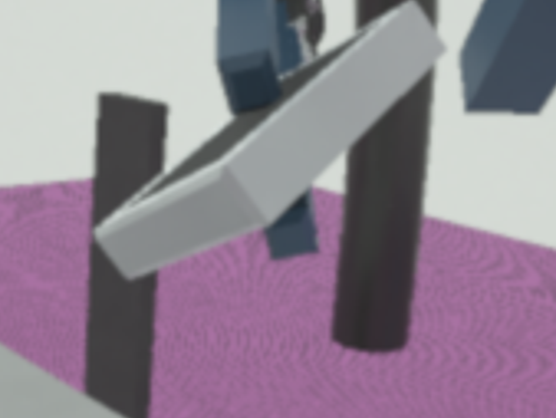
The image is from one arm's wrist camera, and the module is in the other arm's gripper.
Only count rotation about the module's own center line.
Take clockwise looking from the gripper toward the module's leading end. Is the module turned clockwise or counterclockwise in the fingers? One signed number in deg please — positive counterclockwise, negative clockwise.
-30.7

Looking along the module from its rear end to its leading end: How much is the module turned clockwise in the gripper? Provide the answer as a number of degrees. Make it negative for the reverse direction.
+30.7

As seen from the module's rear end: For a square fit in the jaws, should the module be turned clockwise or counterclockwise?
counterclockwise

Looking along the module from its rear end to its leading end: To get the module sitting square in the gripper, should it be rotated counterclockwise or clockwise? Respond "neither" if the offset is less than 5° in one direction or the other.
counterclockwise
